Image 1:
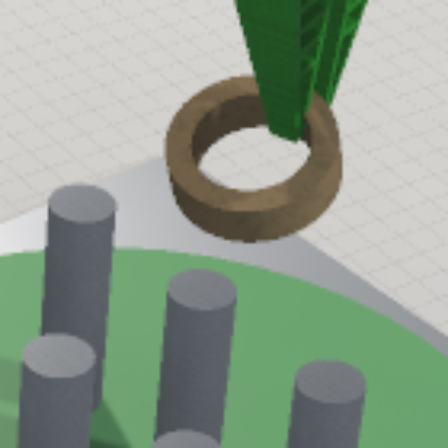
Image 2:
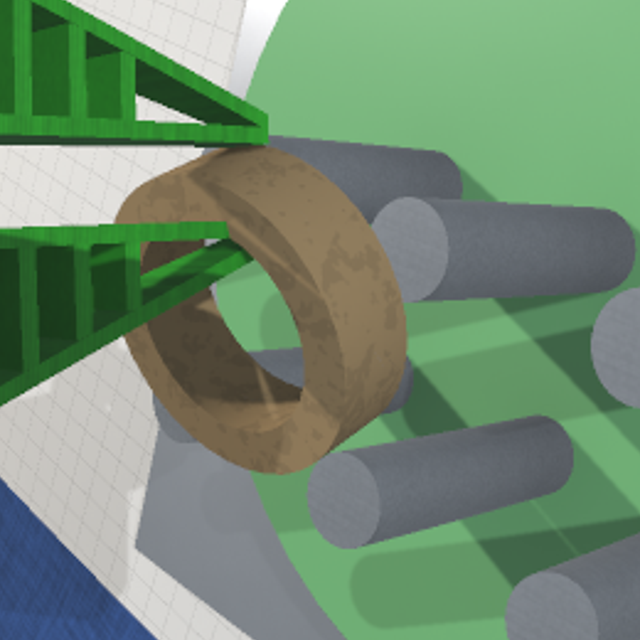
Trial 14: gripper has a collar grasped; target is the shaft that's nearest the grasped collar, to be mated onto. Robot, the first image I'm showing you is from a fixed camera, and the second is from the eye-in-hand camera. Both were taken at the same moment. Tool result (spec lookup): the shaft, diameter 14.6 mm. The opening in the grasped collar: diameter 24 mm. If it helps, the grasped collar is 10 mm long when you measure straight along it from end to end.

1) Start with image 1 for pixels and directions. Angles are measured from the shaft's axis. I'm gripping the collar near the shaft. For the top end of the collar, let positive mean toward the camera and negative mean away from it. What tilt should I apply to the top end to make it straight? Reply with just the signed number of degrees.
-19
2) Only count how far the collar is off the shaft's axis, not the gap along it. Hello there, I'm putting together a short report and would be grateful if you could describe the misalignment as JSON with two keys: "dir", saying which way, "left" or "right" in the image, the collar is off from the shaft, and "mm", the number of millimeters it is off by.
{"dir": "right", "mm": 8.6}
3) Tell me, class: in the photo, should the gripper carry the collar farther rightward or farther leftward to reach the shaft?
It should carry it farther leftward.
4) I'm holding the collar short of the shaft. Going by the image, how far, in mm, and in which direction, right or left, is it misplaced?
8.6 mm, right
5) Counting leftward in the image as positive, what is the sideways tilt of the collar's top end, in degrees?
10°
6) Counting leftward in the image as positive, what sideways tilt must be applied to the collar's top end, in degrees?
-10°
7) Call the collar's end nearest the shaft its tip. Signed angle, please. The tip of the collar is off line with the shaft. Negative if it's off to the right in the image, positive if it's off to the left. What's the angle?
-10°
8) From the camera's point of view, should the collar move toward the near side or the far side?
Toward the far side.
